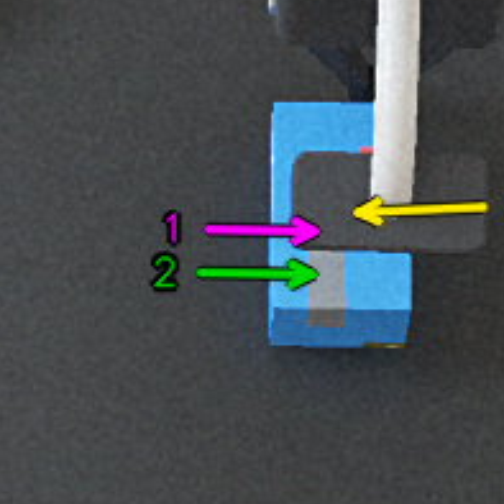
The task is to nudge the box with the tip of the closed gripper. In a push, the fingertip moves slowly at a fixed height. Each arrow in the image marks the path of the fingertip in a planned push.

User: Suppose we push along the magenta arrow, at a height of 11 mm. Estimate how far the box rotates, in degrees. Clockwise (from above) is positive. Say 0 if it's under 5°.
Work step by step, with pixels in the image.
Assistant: The push goes from (208, 229) to (315, 231).
In the image, it goes mostly right.
The center of mass is at (338, 224). Projected to the push's height, it's at (337, 232).
The push's line passes through the center of mass.
Pushing right, through the center of mass, slides it with almost no turn.
Answer: 0
